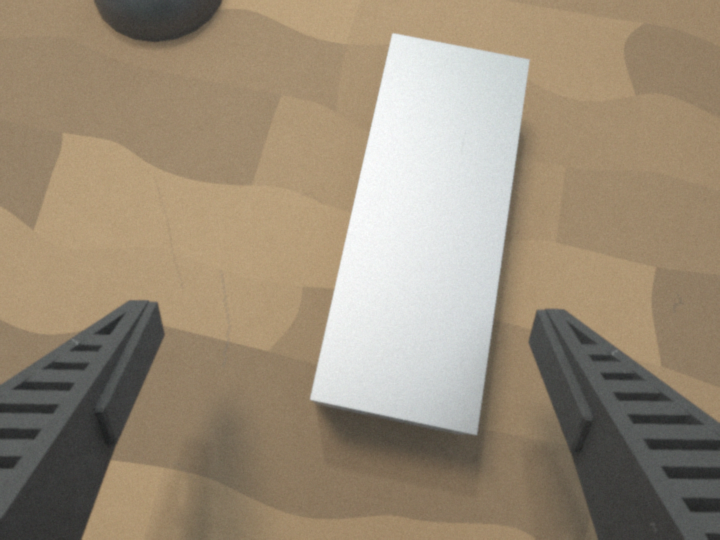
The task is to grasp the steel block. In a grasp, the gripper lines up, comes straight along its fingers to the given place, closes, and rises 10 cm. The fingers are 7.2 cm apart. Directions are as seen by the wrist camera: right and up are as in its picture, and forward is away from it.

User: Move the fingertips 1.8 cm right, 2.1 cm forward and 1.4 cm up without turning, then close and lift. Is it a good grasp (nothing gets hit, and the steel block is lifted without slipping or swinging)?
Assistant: Yes
